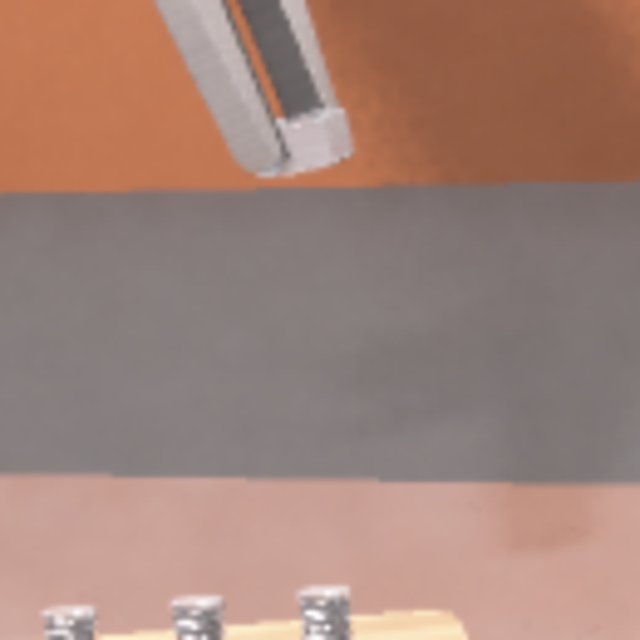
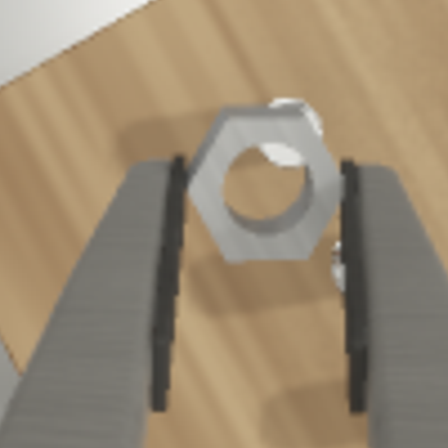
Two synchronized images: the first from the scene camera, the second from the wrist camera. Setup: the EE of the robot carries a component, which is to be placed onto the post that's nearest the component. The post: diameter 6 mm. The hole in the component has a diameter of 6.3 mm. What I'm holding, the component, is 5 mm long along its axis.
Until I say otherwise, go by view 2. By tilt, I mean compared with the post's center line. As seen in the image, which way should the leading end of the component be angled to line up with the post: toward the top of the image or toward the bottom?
bottom
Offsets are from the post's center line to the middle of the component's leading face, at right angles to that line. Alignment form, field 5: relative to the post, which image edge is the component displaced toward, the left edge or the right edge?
Left edge
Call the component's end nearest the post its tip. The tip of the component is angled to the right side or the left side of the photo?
It is angled to the left side.
